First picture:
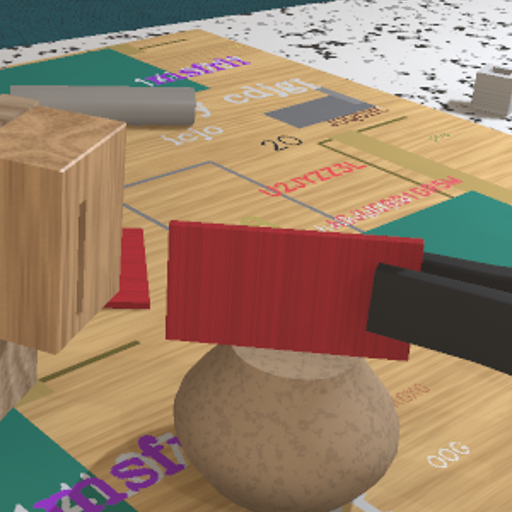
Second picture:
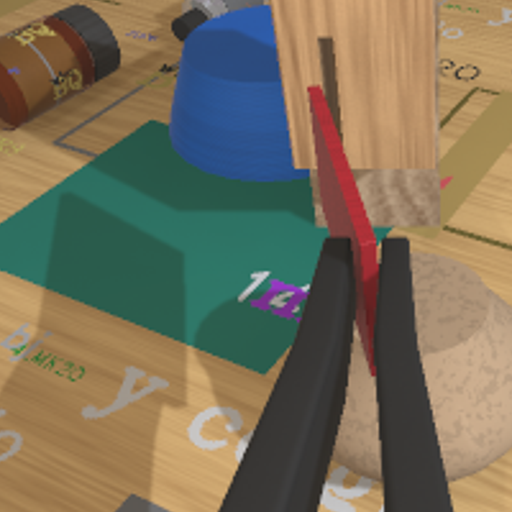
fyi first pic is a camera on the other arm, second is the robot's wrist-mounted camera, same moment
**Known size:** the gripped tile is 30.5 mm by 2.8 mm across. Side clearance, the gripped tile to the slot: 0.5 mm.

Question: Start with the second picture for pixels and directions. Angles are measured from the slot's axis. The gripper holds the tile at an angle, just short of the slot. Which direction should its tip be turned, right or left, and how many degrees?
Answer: Right, 14.5 degrees
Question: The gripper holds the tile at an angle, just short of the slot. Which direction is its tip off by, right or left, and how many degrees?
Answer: Left, 14.5 degrees
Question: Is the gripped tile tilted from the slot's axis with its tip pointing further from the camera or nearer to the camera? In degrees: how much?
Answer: Further, 6.0 deg
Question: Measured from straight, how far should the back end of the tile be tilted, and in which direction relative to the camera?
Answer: 6.0°, away from the camera
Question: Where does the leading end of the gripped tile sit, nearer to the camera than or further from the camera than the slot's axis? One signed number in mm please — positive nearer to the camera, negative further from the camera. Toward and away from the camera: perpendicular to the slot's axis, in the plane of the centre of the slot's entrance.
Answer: 0.3
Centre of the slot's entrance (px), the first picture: (81, 260)
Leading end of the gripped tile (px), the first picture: (167, 280)
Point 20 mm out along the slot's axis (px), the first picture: (156, 279)
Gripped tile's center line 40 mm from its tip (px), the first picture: (339, 295)
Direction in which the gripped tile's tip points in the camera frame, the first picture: [-0.99, -0.07, 0.15]
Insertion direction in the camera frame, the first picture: [-0.90, -0.21, 0.37]
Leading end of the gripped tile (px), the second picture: (320, 148)
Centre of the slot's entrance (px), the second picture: (331, 98)
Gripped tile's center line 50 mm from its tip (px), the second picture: (365, 288)
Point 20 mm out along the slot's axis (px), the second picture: (322, 143)
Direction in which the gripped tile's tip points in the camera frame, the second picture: [-0.27, -0.62, 0.73]
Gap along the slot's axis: 22.8 mm
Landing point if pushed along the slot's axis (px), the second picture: (331, 97)
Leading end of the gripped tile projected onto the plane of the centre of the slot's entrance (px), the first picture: (81, 259)
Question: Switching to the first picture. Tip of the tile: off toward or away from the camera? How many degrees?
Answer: Toward, 12.7°
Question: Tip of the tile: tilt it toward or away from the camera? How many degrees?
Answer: Away, 12.7°
